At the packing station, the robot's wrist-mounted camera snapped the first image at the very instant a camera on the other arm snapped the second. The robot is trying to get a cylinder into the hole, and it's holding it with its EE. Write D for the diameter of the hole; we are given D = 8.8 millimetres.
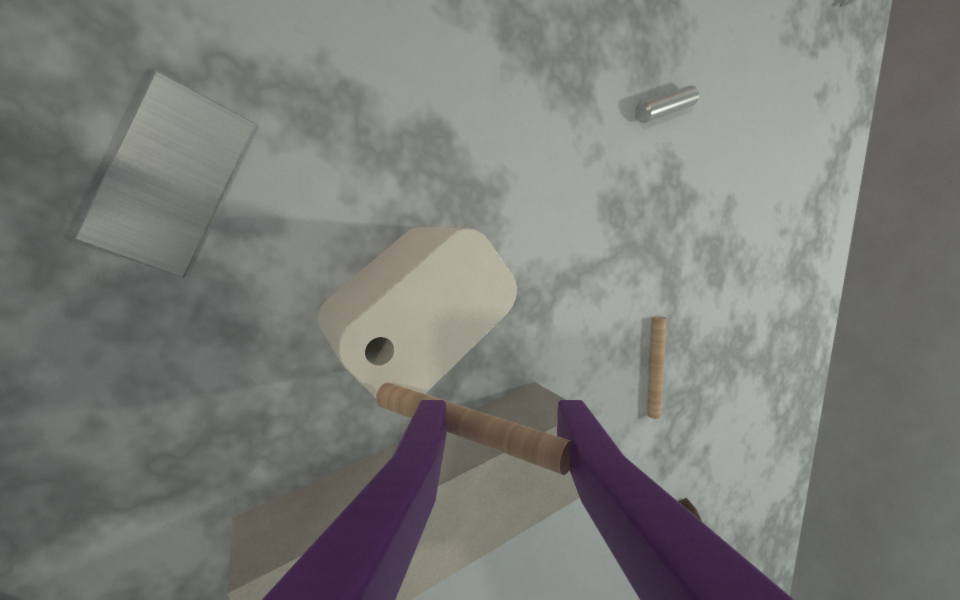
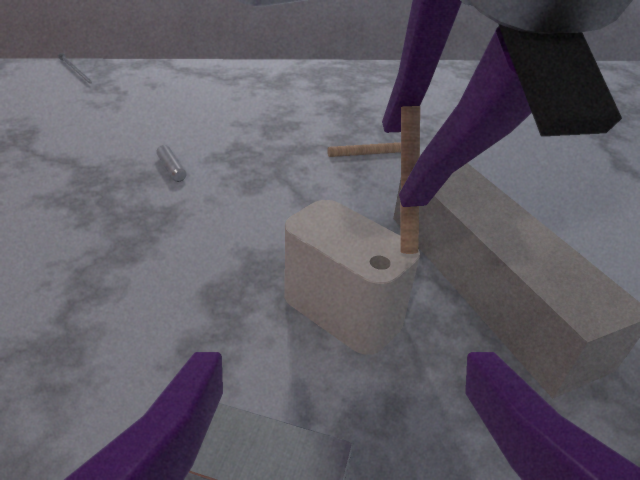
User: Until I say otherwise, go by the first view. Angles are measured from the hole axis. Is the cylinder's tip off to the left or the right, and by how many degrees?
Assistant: The left, 27°
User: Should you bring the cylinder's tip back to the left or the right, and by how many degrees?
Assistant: The right, 27°
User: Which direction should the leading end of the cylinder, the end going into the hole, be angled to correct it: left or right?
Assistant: right
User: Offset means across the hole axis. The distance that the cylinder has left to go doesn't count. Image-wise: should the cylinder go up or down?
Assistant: Up
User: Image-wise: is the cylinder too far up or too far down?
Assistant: Too far down
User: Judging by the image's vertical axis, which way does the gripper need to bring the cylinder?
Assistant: Up
